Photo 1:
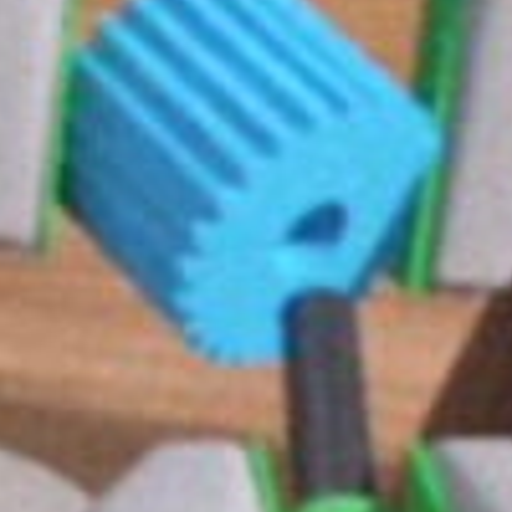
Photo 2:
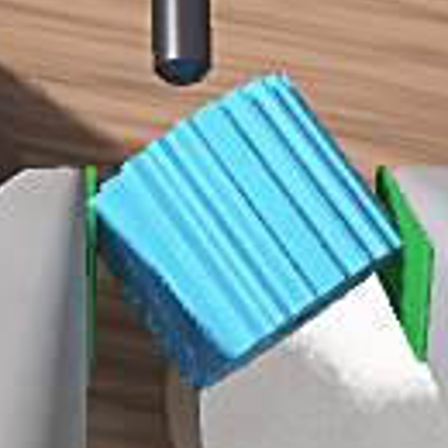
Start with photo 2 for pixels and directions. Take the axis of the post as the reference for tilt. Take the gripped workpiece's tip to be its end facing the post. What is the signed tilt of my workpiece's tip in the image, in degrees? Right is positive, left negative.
-34°
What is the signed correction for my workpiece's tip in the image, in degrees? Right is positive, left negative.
34°
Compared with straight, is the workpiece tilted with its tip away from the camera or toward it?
It's tilted with its tip toward the camera.
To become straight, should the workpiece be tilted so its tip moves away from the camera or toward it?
It should be tilted so its tip moves away from the camera.
